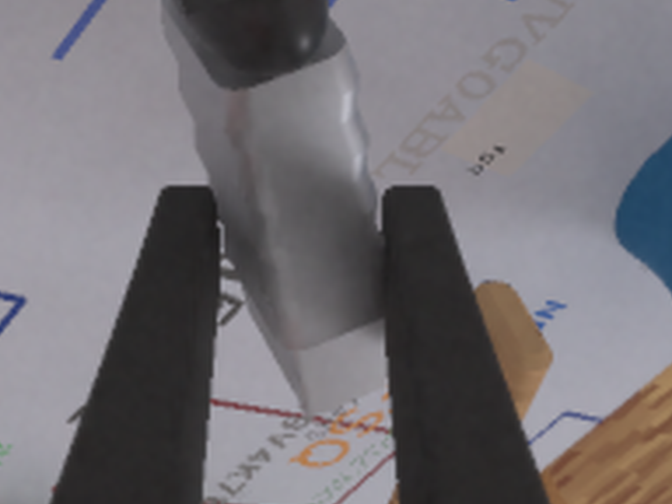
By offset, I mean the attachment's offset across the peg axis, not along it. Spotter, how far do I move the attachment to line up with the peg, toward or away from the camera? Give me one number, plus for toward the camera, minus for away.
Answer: -16 mm
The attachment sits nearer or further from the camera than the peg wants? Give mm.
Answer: Nearer, 16 mm.
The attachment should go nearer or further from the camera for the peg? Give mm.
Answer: Further, 16 mm.
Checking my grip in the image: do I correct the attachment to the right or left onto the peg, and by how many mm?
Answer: Right, 19 mm
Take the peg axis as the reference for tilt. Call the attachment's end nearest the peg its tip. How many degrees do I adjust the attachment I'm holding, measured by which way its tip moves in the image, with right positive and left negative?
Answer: -19°
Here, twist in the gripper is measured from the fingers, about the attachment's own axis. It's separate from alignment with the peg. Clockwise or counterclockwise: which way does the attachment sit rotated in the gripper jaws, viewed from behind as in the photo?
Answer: Counterclockwise
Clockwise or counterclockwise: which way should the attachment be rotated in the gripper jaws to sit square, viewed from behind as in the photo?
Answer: Clockwise
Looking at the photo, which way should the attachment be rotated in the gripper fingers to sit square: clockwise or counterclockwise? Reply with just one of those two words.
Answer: clockwise
